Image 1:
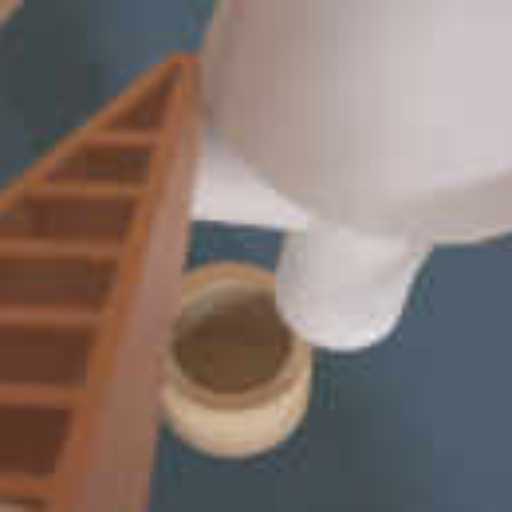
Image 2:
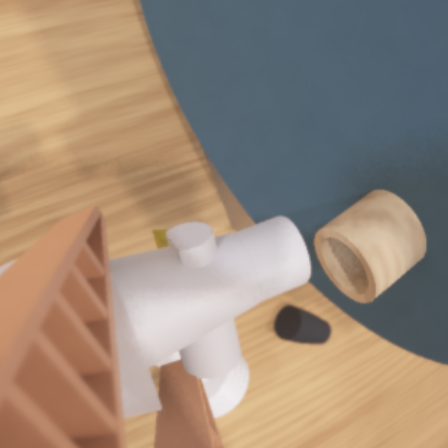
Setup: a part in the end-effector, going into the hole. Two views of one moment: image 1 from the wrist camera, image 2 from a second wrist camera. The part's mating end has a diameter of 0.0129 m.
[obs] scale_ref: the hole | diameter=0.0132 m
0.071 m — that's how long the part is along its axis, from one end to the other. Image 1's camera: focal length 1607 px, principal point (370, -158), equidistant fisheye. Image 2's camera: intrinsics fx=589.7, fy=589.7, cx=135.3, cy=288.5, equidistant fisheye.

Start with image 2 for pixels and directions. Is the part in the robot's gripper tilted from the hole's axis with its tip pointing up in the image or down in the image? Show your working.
Tip at (293, 248)
30 mm back along its center line: (137, 310)
If it were straight, that would be at (158, 345)
The difference has a component of 41.4 px up in the image
At about 5.91 px/mm, that's 41.4 / 5.91 = 7.0 mm
Its rear end leans asin(7.0 / 30) = 13° that way, so its tip points down in the image
So: down
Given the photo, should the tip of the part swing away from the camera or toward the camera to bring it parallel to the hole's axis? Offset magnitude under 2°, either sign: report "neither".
away
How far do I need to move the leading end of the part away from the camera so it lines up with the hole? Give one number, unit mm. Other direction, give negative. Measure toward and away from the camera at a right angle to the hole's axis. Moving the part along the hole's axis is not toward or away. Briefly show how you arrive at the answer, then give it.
Image 2: tip at (293, 248), hole at (344, 266)
Image 1: tip at (336, 298), hole at (231, 335)
Let g be the gap along the axis, d the offset away from image 2's camera, and s the offset downward in image 2
s ≈ -8.3 mm
In image 2 it looks 5.3 mm out along the axis: 0.89 g + 0.46 d + 0.02 s = 5.3
In image 1 it looks 10.6 mm across the axis (right is positive): -0.62 d - 0.79 s = 10.6
Solving: g = 9.5 mm, d = -6.5 mm
So: 6.5
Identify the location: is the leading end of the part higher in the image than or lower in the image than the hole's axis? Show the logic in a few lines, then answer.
Tip at (293, 248), hole at (344, 266)
Gap along the axis ≈ 9.6 mm
Pushed straight in, it lands at (331, 221)
Its miss has a component of 43.5 px up in the image
Scale that way ≈ 5.27 px/mm
Offset = 43.5 / 5.27 = 8.3 mm
So: higher
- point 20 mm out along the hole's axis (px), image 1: (228, 257)
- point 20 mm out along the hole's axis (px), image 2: (267, 325)
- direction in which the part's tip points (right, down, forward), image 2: [0.93, -0.36, 0.06]
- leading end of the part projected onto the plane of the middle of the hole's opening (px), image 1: (332, 333)
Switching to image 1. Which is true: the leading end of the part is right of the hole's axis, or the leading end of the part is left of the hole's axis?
right
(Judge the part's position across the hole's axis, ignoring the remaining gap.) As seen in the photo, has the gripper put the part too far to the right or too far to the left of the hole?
It has put it too far to the right.
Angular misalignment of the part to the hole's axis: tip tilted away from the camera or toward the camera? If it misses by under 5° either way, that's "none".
toward
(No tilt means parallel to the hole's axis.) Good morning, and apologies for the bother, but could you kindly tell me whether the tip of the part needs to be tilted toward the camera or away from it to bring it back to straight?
Away
